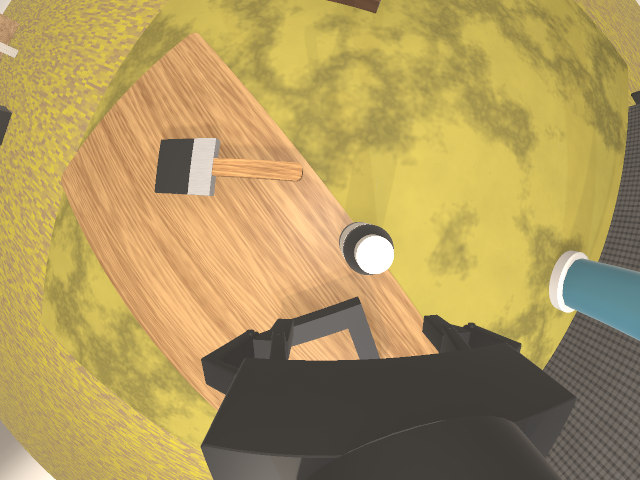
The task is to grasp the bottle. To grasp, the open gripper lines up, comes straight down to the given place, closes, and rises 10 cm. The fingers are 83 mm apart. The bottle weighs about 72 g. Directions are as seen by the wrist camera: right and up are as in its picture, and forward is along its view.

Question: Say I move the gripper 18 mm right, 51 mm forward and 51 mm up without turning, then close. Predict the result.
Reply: It's held firmly, and lifts cleanly.
